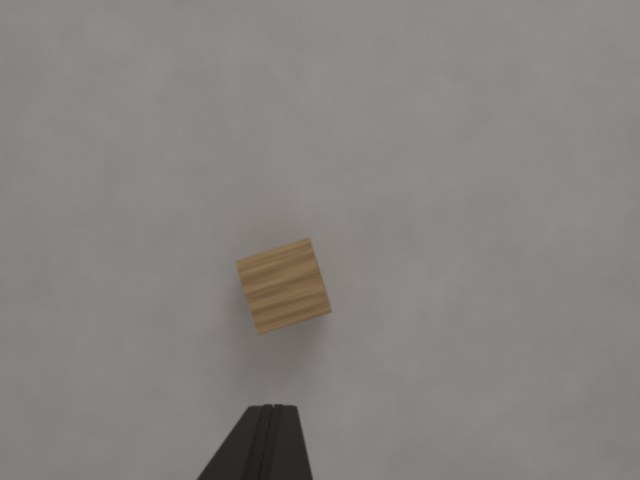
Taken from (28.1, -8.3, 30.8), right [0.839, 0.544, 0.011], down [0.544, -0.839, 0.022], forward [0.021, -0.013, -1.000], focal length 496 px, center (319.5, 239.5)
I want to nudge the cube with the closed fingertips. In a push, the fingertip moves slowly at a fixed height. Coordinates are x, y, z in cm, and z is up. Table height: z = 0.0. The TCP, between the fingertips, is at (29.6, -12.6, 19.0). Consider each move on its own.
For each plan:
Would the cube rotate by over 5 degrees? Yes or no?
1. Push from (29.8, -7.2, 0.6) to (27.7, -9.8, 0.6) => Yes
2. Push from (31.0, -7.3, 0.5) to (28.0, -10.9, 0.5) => Yes
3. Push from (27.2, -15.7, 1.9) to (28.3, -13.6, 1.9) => Yes
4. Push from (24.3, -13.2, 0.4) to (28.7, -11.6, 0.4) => Yes
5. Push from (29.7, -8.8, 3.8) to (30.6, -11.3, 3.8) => Yes
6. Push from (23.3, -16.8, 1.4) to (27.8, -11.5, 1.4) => Yes
